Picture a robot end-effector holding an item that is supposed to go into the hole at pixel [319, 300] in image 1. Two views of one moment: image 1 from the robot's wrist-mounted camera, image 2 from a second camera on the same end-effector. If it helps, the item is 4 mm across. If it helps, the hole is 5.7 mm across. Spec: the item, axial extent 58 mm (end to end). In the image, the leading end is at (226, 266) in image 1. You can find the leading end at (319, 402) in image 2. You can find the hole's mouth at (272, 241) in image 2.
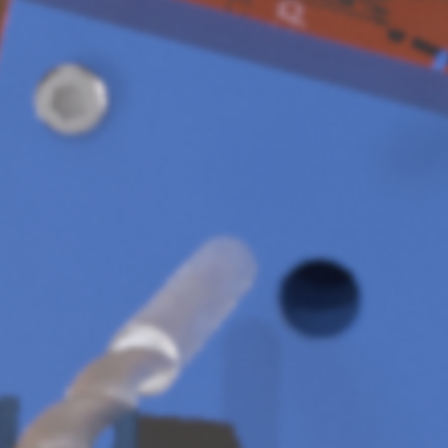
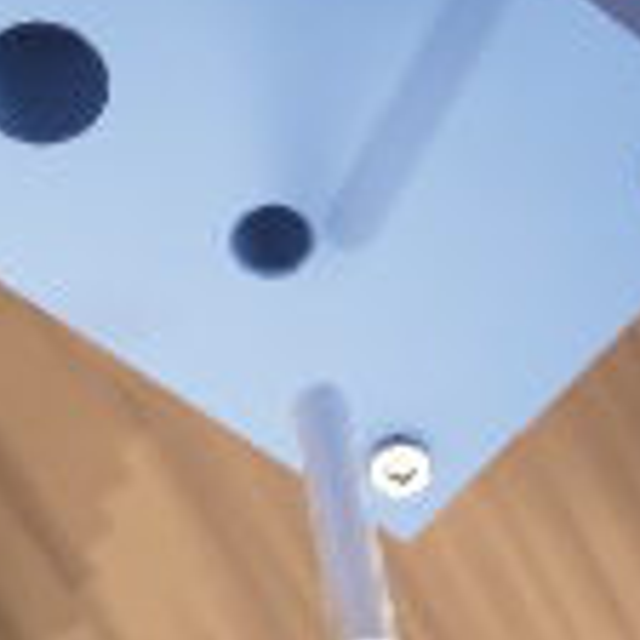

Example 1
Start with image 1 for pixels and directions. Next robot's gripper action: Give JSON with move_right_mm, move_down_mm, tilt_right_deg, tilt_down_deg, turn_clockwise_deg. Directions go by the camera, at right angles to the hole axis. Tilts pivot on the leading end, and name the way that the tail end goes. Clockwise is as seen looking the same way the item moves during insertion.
{"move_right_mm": 5.6, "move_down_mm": 5.1, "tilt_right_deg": 6, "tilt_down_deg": 3, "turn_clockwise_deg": 0}
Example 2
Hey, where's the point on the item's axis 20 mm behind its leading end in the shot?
(163, 337)
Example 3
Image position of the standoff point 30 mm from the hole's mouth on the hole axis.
(298, 435)
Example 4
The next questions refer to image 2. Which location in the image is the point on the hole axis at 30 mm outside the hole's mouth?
(284, 488)
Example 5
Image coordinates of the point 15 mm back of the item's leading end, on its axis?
(347, 547)
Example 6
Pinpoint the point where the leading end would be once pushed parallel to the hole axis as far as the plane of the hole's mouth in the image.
(313, 321)
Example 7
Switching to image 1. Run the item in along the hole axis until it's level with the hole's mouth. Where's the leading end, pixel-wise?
(238, 227)
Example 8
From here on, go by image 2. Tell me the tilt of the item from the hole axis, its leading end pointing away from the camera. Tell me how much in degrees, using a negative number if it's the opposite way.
-5
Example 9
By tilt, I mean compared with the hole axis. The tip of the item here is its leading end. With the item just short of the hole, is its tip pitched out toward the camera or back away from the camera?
Out toward the camera
